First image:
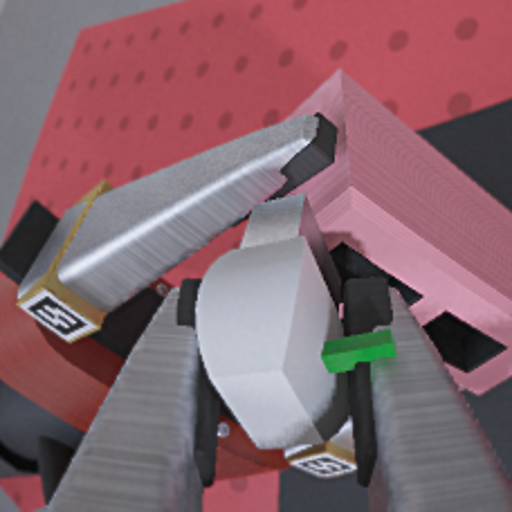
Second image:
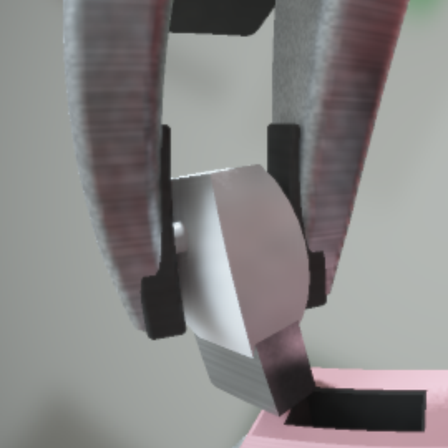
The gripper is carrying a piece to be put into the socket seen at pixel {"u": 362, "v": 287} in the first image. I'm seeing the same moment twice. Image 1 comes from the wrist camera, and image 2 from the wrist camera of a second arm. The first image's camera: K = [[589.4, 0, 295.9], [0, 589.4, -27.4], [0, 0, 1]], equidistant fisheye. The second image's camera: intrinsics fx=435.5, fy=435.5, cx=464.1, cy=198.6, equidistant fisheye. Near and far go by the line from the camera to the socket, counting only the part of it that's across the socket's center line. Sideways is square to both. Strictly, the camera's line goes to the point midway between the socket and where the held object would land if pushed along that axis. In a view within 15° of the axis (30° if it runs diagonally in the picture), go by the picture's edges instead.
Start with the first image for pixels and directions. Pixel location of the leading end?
(299, 241)
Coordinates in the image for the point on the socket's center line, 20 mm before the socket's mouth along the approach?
(369, 369)
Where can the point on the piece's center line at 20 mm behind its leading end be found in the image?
(286, 319)
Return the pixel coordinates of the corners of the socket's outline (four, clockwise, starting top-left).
(301, 275), (342, 245), (420, 296), (380, 323)
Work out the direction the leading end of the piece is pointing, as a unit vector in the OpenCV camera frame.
[0.10, -0.19, 0.98]
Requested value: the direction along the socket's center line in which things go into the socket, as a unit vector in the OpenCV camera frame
[0.03, -0.26, 0.96]
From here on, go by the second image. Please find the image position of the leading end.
(261, 389)
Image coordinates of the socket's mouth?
(357, 408)
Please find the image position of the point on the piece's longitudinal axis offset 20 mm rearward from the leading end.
(230, 283)
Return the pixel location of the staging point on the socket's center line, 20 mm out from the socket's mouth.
(344, 299)
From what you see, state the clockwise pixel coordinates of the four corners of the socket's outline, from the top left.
(305, 388), (423, 391), (420, 429), (288, 422)
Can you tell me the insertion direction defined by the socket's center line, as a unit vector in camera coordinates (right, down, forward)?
[0.01, 0.99, 0.16]
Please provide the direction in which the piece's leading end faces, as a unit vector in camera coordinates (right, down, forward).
[0.11, 0.98, 0.16]
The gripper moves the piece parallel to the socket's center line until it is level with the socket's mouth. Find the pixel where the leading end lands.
(263, 395)
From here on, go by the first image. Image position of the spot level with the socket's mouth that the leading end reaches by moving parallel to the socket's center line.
(299, 236)
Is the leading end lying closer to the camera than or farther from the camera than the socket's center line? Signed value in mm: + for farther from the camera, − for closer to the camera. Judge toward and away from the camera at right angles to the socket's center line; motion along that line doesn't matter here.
-13.8
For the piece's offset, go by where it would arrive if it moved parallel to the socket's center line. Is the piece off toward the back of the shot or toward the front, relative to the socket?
Toward the front
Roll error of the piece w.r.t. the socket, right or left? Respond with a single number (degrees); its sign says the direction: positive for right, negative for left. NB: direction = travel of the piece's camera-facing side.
28
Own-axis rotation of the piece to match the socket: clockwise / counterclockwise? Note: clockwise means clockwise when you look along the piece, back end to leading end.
Counterclockwise
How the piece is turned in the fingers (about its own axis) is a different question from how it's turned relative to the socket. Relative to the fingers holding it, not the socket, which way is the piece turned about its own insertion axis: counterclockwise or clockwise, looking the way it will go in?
Counterclockwise
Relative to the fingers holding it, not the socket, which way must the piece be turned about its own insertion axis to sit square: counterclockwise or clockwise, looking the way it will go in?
Clockwise
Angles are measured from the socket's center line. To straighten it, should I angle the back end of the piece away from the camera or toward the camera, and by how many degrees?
Away from the camera, 5 degrees
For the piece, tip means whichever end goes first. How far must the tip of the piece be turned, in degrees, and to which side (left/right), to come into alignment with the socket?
4 degrees, left
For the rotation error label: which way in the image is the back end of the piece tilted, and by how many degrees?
Left, 4°
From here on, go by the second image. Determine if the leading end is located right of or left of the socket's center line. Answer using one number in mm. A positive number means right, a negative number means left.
-15.8
